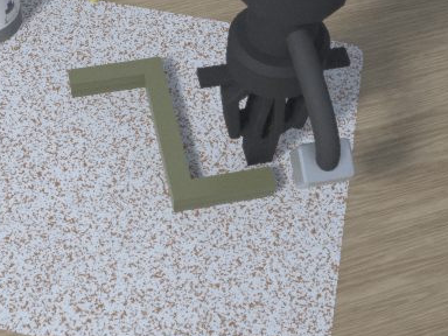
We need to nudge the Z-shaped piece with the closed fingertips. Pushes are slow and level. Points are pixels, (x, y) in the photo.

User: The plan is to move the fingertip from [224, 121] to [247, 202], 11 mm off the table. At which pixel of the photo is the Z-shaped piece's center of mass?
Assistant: [166, 130]

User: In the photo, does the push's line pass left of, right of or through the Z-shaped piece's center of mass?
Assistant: Right of it

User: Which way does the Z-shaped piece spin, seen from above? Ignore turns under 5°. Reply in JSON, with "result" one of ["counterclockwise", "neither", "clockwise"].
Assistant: {"result": "clockwise"}
